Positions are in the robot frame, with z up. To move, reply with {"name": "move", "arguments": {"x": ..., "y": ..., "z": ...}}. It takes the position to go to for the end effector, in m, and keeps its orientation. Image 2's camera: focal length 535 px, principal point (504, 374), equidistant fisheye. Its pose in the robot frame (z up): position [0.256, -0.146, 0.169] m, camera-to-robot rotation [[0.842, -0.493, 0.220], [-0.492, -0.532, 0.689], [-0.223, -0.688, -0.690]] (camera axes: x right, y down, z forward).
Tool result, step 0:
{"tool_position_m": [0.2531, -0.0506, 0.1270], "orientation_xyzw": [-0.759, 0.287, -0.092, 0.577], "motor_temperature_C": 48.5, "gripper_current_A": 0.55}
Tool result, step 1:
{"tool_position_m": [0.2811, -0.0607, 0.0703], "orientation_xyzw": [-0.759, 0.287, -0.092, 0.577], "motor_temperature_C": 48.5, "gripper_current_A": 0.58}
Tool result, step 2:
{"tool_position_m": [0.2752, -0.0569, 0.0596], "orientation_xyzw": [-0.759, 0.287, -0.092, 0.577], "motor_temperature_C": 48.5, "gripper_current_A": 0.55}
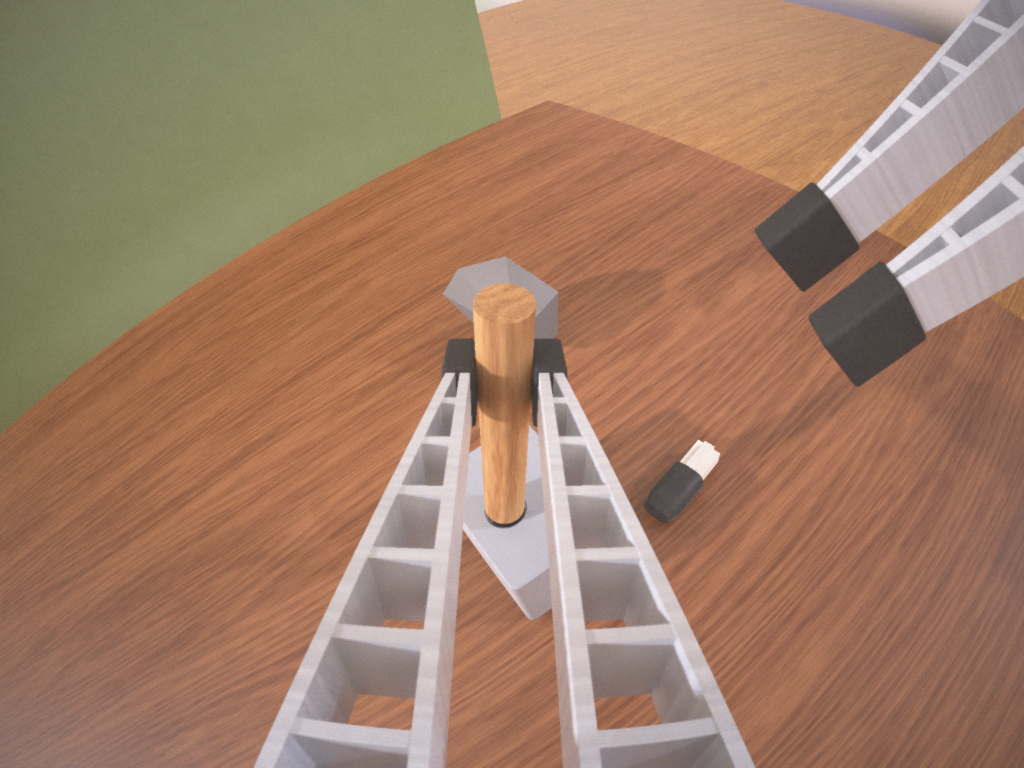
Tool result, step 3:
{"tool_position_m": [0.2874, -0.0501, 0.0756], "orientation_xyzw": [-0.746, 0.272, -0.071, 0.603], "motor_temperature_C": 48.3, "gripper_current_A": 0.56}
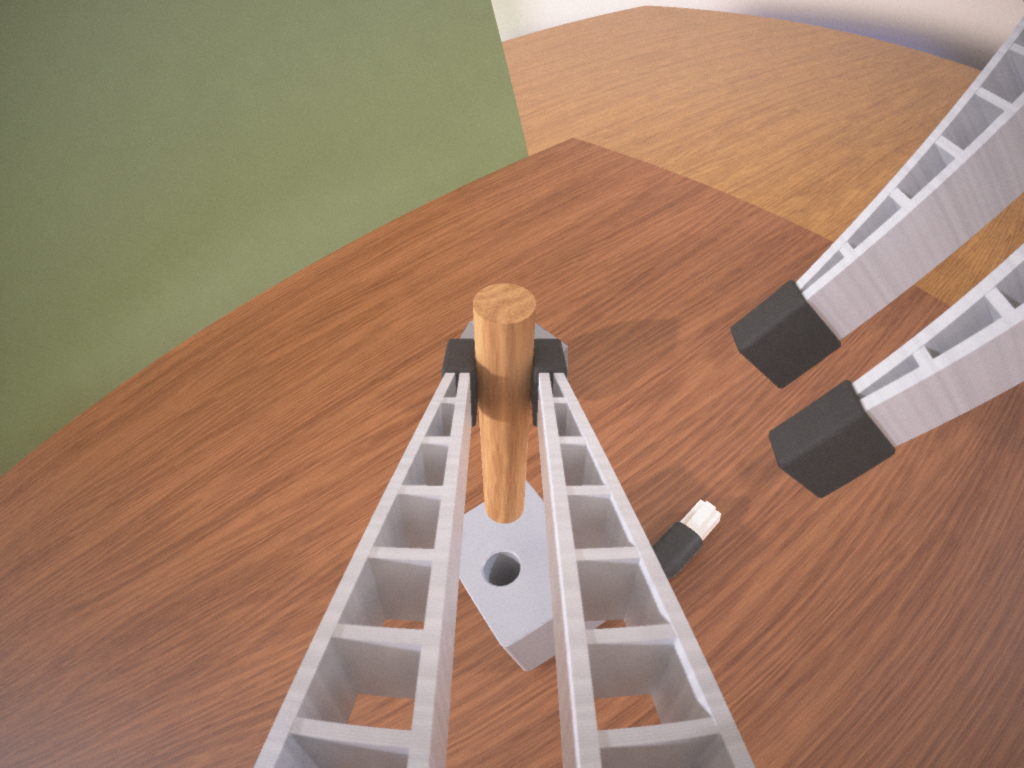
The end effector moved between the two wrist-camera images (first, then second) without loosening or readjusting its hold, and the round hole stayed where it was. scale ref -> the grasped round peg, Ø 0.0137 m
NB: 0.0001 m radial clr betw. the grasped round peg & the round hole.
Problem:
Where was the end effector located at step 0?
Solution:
[0.2531, -0.0506, 0.1270]
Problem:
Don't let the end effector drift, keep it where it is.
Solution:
{"name": "move", "arguments": {"x": 0.2874, "y": -0.0501, "z": 0.0756}}
